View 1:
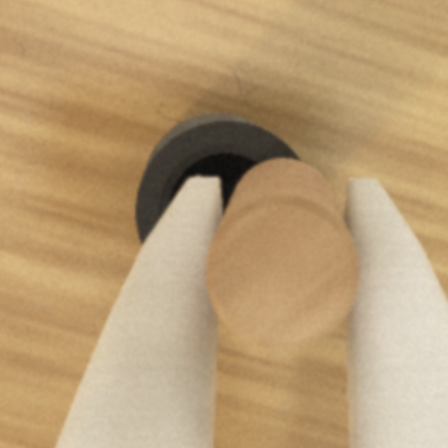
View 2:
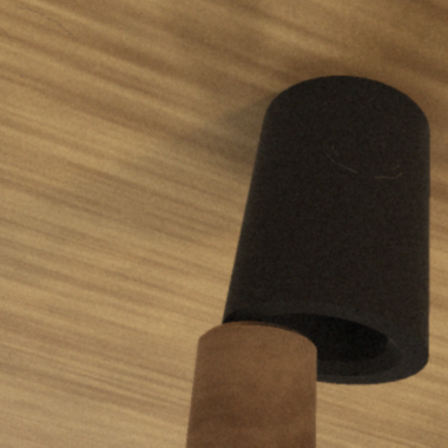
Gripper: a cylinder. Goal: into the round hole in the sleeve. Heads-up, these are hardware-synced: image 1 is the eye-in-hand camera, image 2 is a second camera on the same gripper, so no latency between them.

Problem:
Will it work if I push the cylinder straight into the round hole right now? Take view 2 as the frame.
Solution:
Not yet. Tilt the cylinder's rear end 6° left, pivoting on its leading end. Shift the cylinder 9.0 mm right. Then slide it straight in.
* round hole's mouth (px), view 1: [226, 210]
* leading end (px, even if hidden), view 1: [283, 209]
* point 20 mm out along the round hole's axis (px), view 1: [233, 228]
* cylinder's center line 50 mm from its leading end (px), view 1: [282, 263]
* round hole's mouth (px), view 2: [321, 347]
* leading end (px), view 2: [257, 341]
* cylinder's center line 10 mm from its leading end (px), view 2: [252, 416]
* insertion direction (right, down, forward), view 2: [0.17, -0.79, 0.58]
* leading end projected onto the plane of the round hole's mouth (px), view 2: [258, 335]
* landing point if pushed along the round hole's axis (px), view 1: [282, 209]
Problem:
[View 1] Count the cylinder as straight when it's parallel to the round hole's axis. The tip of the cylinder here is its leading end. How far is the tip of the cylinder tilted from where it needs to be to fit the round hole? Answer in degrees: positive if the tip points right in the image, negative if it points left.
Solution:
+6°
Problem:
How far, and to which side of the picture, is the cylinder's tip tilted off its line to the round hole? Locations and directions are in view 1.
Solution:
6° to the right
